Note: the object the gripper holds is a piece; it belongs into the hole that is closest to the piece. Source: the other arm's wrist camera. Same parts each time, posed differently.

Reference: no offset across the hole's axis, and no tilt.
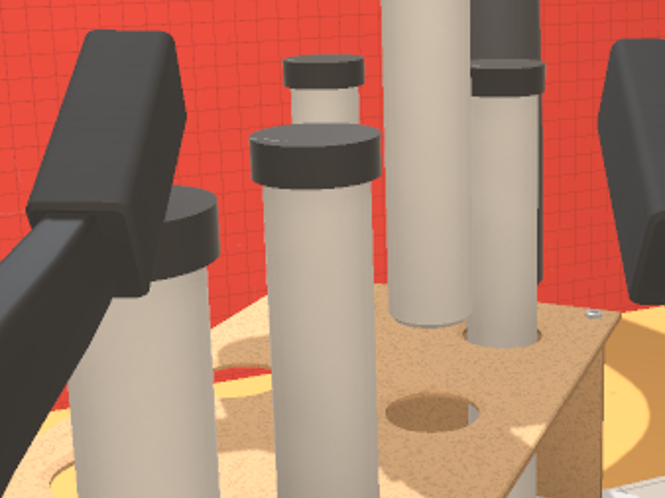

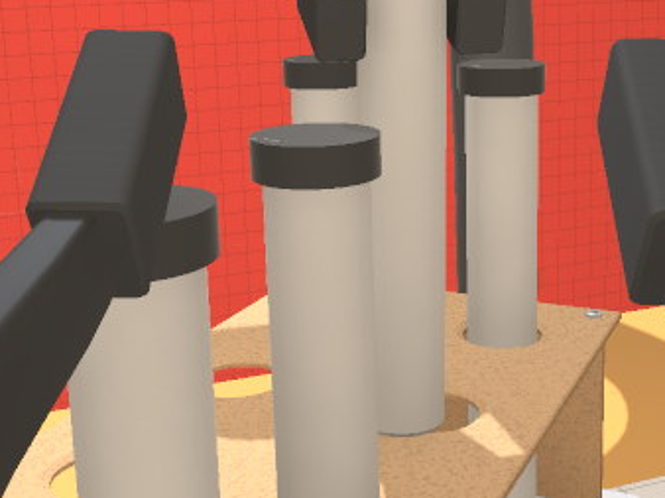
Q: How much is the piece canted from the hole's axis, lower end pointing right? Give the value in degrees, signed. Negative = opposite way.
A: -1

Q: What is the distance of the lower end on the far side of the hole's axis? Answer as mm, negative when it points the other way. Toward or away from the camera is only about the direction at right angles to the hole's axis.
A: -7.5

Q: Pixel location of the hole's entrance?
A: (432, 407)

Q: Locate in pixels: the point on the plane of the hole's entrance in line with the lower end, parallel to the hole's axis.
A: (401, 425)

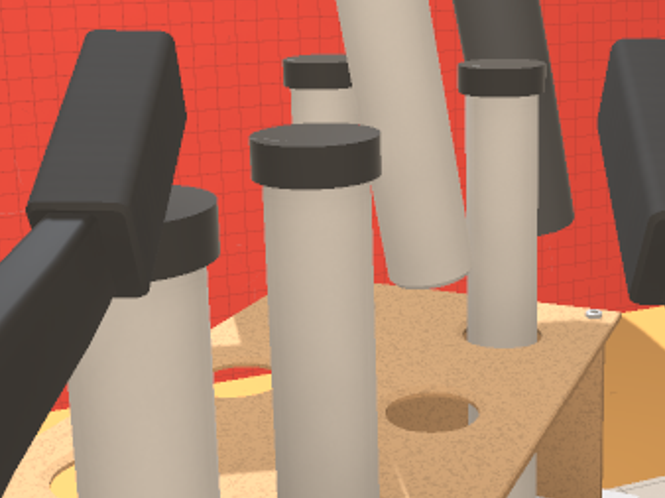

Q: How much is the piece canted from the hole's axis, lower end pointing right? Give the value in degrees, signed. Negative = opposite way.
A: 9

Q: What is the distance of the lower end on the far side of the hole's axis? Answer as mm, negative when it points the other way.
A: -2.7

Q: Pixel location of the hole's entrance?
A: (432, 407)

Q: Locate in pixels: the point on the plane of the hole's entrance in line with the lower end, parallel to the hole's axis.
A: (434, 413)

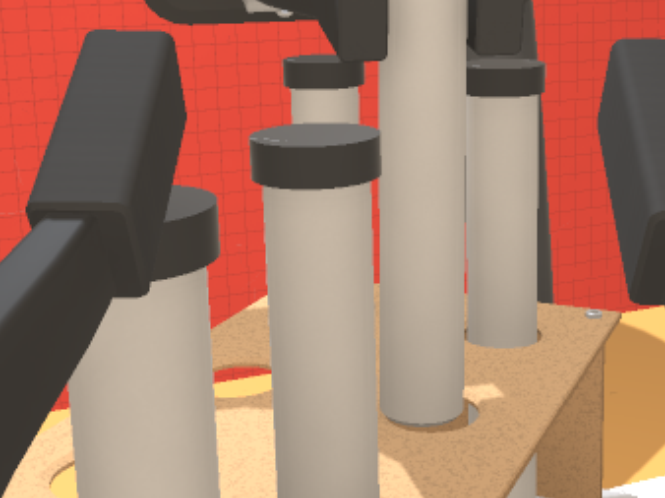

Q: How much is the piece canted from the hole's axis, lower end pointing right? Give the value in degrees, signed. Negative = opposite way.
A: -1

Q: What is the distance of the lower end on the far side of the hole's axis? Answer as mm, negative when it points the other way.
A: -2.9

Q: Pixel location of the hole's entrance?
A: (432, 407)

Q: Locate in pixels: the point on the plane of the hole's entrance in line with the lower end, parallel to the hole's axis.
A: (421, 413)
